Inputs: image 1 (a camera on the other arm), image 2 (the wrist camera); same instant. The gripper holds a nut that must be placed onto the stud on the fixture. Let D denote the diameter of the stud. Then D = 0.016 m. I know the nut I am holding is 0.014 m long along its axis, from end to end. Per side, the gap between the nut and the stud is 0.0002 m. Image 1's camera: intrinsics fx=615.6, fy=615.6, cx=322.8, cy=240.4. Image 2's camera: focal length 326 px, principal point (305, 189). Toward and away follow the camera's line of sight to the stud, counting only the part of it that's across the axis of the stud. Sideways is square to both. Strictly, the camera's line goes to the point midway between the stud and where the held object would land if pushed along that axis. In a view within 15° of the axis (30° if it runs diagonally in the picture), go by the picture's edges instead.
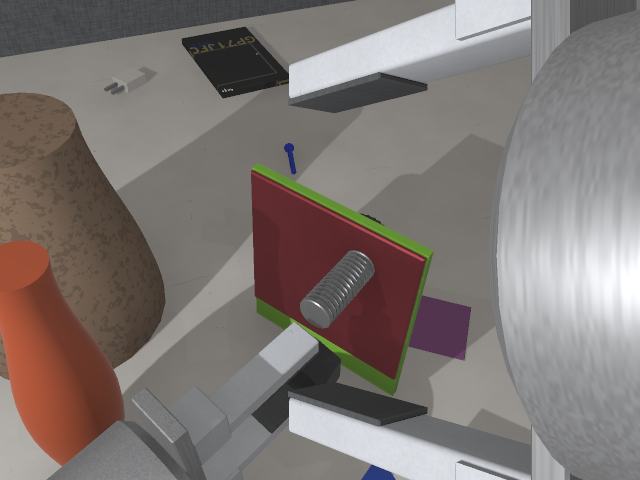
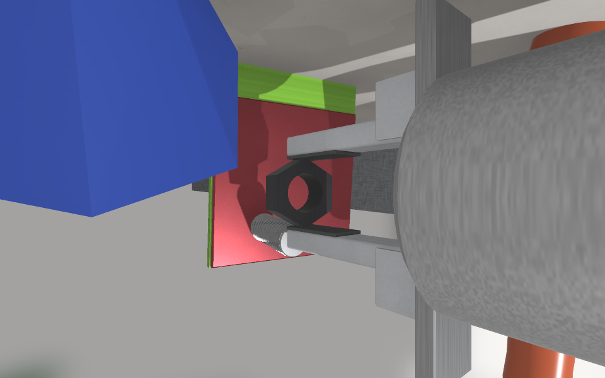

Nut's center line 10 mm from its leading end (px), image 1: (303, 372)
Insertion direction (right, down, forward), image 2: [-0.52, -0.09, 0.85]
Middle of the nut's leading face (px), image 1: (315, 354)
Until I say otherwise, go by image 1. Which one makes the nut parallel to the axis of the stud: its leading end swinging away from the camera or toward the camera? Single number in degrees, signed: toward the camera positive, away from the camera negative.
-3.3
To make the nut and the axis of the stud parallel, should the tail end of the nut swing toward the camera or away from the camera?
Toward
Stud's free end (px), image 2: (294, 241)
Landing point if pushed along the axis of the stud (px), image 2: (290, 192)
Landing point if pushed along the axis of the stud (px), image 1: (317, 351)
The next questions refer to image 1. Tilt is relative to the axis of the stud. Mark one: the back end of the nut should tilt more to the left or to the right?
left
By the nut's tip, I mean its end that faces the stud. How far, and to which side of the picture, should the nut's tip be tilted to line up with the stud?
6.6° to the right
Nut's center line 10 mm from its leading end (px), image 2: (302, 192)
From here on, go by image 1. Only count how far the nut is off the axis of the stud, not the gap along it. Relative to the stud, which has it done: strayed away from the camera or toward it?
away
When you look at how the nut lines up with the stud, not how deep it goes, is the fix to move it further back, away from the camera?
No
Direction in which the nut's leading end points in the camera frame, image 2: [-0.45, 0.00, 0.90]
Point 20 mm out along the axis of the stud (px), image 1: (284, 346)
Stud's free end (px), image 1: (314, 314)
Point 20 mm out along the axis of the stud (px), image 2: (318, 252)
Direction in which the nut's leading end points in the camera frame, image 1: [0.50, -0.66, 0.56]
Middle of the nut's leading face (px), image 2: (292, 192)
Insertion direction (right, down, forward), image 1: [0.57, -0.56, 0.60]
